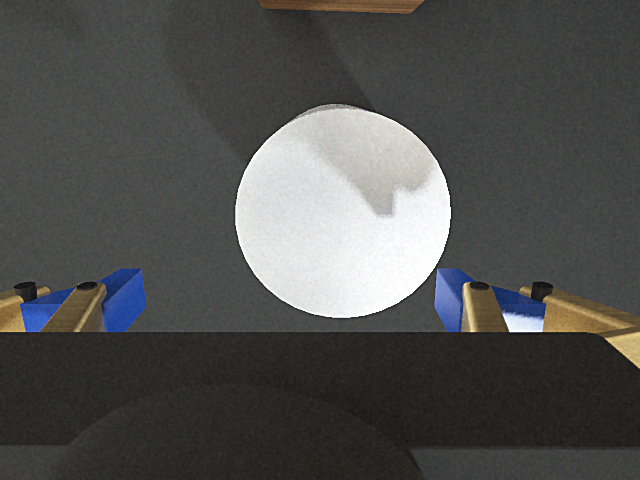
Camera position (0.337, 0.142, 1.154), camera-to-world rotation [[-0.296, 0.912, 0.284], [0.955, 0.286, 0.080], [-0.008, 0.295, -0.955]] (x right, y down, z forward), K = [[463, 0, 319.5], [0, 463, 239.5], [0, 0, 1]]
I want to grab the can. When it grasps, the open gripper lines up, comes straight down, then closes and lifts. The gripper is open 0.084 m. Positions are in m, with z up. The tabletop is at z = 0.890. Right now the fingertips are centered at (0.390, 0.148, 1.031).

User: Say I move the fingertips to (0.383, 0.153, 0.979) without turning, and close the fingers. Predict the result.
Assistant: A finger hits the can on the way in.
